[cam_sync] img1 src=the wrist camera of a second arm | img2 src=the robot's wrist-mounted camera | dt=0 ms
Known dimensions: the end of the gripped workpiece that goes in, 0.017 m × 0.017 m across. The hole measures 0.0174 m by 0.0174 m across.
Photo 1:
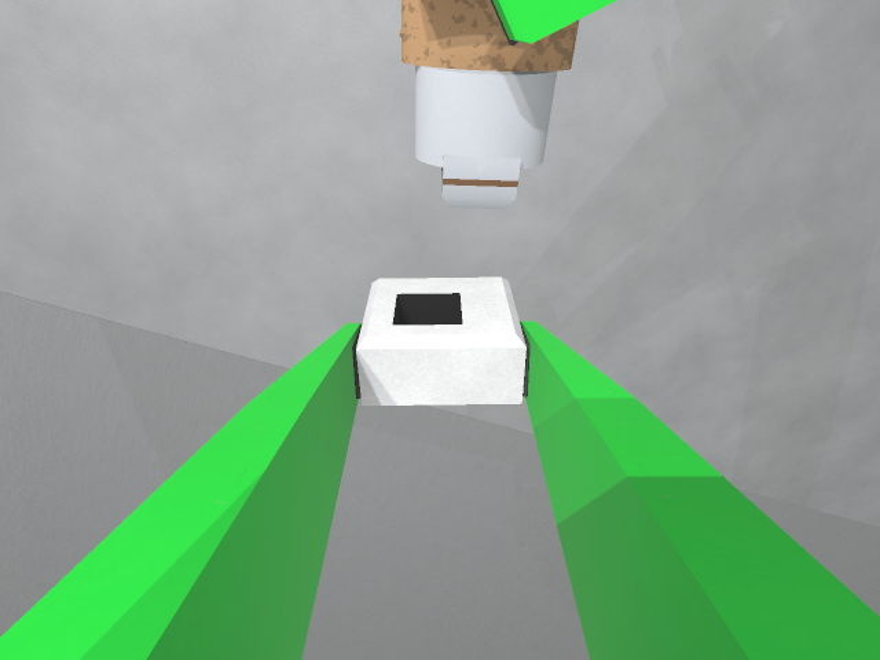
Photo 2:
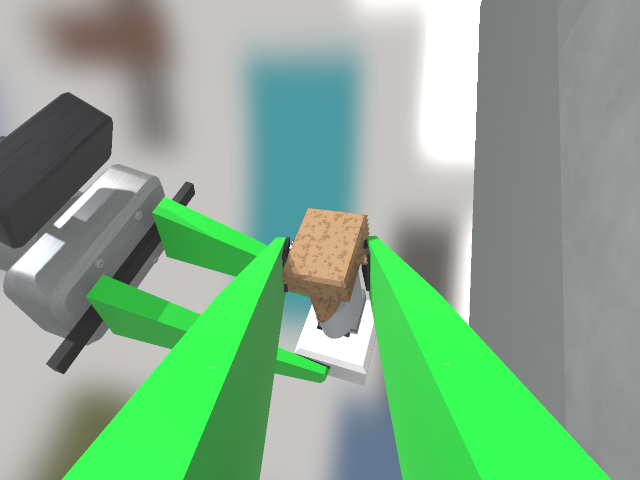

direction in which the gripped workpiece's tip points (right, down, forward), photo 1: [-0.04, 0.79, 0.61]

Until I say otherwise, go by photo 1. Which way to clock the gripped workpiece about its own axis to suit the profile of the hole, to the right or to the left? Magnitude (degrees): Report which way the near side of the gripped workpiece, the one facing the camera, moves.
0 degrees
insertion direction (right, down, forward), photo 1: [0.01, 0.87, 0.50]

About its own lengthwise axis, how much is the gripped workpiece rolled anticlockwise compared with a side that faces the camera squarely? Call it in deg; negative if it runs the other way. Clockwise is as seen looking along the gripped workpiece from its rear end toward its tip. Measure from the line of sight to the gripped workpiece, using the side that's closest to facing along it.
5

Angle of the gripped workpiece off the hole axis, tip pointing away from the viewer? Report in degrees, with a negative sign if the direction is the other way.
8

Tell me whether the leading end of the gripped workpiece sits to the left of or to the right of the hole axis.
right

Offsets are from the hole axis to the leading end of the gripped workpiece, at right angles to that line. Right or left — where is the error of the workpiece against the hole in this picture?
Right
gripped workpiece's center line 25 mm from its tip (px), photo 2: (336,287)
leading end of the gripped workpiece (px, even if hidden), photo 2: (344,316)
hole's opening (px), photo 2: (337,318)
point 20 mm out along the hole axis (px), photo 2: (337,298)
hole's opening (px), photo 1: (428,308)
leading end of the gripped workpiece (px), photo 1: (475,196)
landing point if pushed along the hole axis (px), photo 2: (342,342)
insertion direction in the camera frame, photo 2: [0.02, 0.63, 0.78]

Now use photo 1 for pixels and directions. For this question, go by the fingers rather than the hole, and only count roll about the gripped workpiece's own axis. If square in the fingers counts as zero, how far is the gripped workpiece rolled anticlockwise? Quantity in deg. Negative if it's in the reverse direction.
-18

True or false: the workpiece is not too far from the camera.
False

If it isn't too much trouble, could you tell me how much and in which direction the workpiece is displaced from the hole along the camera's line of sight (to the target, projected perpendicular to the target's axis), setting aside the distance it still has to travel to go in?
6.7 mm away from the camera
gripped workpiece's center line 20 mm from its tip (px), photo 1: (482,112)

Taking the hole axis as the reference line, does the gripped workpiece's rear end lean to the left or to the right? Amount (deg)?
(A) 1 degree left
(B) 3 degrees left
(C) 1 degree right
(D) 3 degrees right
D

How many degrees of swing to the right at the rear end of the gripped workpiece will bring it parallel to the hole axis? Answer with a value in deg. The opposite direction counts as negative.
-3
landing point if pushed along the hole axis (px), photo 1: (473,296)
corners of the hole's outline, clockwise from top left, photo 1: (396,293), (460,293), (462,324), (392,325)
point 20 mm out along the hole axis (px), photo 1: (426,235)

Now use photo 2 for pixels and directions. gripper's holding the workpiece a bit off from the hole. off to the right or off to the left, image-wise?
to the right

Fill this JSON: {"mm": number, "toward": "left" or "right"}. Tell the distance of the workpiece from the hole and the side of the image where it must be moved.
{"mm": 3.3, "toward": "left"}
